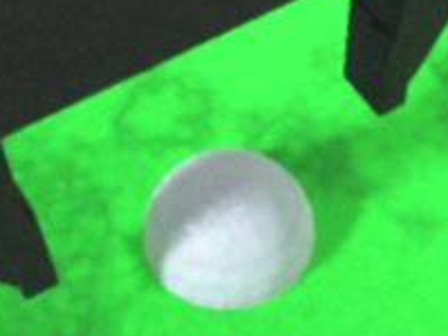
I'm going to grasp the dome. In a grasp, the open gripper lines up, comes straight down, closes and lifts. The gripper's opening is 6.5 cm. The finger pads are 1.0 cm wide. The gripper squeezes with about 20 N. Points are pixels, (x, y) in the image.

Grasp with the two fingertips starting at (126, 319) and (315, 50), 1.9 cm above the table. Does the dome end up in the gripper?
No
